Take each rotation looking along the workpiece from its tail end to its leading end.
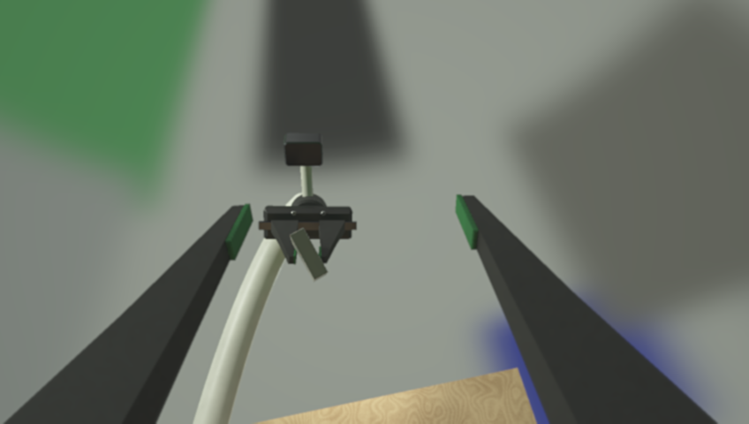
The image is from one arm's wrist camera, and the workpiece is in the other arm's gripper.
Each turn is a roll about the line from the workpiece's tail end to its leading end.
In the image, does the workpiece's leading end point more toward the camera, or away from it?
toward
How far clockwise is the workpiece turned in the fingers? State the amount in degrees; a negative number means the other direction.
29
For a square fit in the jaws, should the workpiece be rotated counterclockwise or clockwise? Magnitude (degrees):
counterclockwise, 29°
